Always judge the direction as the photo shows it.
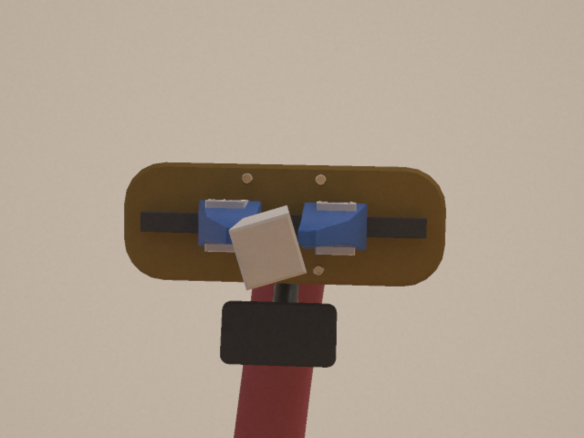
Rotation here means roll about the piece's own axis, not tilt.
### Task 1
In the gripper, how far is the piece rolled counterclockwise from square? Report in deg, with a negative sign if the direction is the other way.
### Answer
17.5
